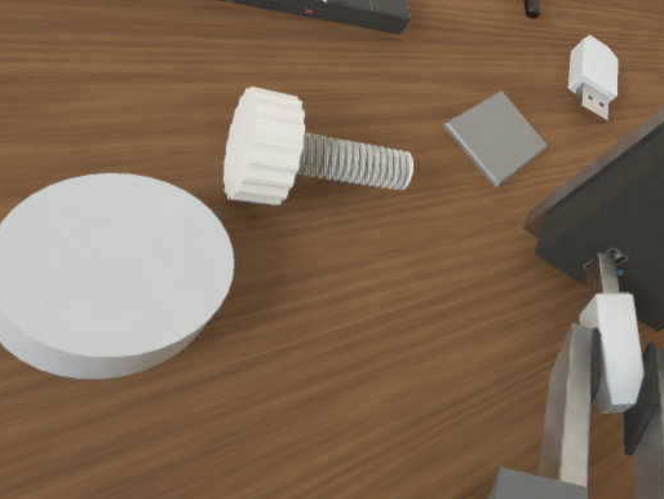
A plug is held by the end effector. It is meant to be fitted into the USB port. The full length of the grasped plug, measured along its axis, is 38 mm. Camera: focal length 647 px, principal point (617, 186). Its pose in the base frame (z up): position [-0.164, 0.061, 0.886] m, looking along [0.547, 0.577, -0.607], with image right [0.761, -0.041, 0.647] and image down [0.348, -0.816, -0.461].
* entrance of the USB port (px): (605, 262)
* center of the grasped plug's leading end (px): (599, 261)
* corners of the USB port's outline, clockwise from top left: (584, 266), (613, 248), (626, 257), (597, 275)
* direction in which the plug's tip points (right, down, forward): [-0.13, -0.87, 0.48]
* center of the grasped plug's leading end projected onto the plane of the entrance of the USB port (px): (600, 256)
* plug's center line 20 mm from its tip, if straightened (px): (585, 324)

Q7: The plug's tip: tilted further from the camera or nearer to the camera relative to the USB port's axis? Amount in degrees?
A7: 13.7° nearer

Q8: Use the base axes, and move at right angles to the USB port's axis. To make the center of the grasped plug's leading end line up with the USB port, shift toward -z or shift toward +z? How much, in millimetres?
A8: 1.2 mm -z

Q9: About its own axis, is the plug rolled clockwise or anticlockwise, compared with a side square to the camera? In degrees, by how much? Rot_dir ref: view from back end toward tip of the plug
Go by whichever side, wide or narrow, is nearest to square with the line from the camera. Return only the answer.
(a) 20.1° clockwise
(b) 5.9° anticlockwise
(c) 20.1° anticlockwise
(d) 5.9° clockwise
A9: a

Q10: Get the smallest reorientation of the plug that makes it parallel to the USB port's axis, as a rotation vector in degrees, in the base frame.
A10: [-1, 0, -22]

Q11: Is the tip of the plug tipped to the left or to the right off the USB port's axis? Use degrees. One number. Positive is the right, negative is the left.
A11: -17.9

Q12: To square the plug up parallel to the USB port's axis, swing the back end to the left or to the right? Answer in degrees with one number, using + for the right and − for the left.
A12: -17.9

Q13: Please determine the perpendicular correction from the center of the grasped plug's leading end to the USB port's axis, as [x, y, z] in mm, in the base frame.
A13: [2.4, -0.6, -1.2]

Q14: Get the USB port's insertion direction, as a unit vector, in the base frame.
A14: [0.25, 0.97, 0.00]

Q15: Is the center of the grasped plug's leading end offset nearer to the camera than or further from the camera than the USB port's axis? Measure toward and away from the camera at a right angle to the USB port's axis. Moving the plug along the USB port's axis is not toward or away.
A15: nearer

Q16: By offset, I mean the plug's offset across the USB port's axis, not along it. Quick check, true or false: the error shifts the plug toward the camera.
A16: True

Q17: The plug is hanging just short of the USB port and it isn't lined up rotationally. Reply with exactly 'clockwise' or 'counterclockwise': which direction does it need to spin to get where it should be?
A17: clockwise
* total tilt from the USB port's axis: 22.4°
